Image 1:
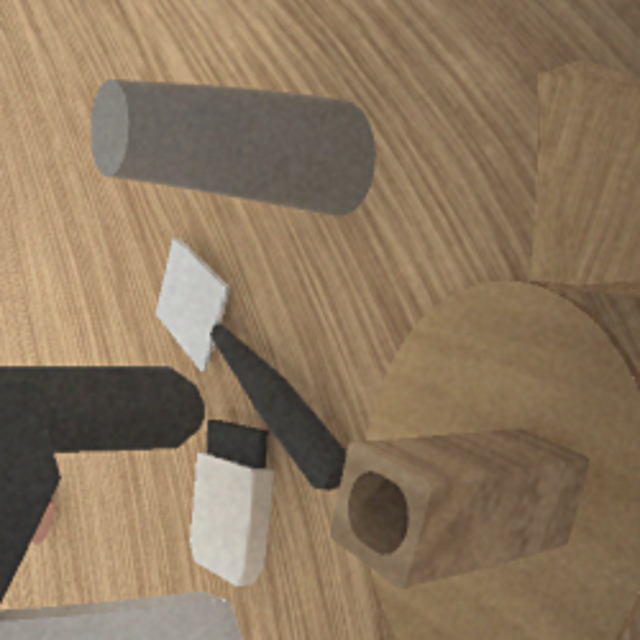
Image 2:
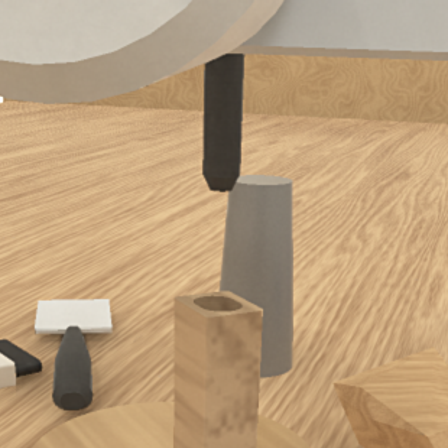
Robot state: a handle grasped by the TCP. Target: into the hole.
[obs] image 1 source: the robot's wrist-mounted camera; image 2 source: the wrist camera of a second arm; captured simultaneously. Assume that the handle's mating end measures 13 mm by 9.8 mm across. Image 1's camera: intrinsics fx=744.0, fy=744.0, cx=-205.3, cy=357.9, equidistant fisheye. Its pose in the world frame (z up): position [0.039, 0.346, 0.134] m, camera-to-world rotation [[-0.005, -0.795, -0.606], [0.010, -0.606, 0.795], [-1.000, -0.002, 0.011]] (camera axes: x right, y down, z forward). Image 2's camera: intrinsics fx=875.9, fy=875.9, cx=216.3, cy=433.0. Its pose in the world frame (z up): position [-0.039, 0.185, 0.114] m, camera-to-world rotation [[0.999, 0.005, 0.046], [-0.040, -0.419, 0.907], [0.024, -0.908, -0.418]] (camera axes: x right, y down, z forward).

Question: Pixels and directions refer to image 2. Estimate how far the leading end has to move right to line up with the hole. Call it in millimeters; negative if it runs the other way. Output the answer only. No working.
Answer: -0.2
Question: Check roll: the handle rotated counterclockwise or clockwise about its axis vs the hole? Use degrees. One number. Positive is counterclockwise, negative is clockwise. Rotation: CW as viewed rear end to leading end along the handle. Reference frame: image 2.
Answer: -32.5
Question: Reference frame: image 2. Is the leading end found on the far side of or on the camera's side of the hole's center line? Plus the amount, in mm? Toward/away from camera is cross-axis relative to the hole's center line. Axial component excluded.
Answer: 23.0 mm to the far side
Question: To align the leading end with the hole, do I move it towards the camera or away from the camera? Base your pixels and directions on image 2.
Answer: Towards
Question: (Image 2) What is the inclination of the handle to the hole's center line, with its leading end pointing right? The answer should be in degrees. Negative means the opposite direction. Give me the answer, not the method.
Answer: 0.0
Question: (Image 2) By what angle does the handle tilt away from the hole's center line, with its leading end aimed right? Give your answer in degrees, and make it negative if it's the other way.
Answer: 0.0
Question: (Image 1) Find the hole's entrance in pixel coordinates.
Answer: [377, 512]
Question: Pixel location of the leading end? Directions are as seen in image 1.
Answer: [193, 406]
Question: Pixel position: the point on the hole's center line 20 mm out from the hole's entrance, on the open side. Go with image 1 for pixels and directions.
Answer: [275, 525]
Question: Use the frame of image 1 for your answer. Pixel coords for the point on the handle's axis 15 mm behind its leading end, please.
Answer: [105, 408]
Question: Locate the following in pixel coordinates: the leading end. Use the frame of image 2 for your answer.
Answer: [221, 189]
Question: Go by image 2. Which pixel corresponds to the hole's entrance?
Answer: [217, 303]
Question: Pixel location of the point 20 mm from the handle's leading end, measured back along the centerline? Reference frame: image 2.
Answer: [223, 108]
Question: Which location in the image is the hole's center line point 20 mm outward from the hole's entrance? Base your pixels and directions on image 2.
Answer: [219, 223]
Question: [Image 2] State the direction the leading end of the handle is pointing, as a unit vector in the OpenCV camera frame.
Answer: [-0.02, 0.91, 0.42]
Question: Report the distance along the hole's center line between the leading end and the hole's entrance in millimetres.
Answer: 24.3 mm
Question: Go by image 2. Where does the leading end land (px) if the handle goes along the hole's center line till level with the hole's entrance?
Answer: [218, 279]
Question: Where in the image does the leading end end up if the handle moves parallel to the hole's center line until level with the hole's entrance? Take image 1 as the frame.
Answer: [313, 403]
